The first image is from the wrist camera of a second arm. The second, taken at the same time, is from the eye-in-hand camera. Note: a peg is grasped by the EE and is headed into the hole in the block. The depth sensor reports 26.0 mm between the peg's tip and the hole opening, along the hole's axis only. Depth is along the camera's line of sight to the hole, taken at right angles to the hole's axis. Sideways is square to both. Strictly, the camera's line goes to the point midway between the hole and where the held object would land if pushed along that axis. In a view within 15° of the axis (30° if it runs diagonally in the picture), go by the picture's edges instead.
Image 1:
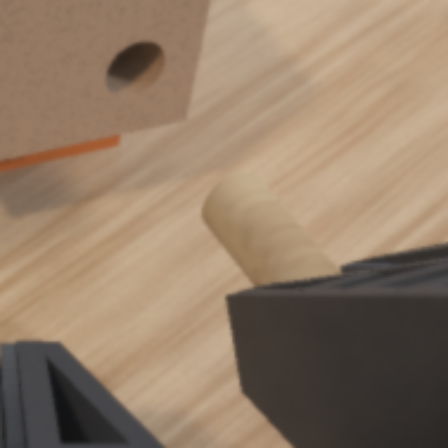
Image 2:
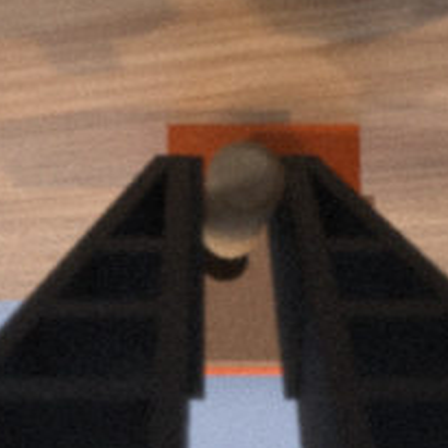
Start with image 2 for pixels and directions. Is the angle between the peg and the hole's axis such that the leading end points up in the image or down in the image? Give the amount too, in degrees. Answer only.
up, 2°
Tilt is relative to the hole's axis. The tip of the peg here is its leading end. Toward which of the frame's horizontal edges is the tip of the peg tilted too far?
Toward the top edge
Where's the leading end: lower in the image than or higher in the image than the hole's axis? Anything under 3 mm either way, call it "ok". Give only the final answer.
ok
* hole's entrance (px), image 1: [135, 69]
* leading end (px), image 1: [228, 196]
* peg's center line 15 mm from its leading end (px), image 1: [292, 273]
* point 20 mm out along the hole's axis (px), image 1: [207, 161]
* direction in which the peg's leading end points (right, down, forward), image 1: [-0.36, -0.69, 0.63]
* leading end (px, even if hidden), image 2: [229, 230]
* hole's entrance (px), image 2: [224, 257]
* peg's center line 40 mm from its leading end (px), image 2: [242, 189]
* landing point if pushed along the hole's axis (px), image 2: [225, 253]
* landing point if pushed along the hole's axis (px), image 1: [133, 74]
